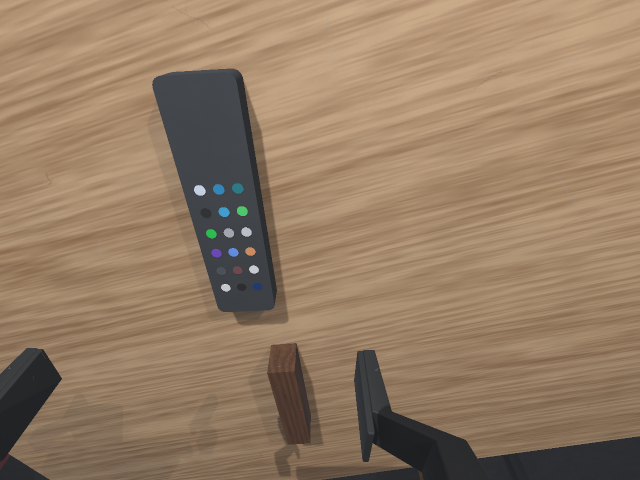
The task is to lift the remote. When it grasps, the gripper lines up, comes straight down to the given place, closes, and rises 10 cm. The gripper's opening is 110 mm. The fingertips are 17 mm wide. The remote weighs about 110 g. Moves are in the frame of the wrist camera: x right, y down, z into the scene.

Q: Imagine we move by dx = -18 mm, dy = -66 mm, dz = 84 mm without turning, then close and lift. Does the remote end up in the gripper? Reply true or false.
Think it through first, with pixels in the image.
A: Open fingertips: (133, 205) and (312, 207)
Their height above the table: 27 mm
Way in: clear.
Between the pads: nothing. They close 8 mm short of it.
Answer: false
